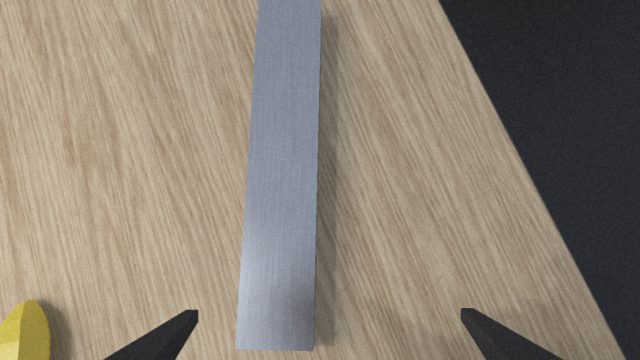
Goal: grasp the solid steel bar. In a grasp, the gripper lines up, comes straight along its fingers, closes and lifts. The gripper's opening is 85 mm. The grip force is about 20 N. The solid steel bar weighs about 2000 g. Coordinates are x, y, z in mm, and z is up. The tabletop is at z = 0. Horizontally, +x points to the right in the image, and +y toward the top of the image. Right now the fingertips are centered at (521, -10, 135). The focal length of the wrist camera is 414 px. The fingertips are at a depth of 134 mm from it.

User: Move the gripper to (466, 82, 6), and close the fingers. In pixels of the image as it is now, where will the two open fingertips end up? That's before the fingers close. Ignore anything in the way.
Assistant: (185, 160) and (309, 159)

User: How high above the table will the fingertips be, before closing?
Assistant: 6 mm

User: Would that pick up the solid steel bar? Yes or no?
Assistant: No
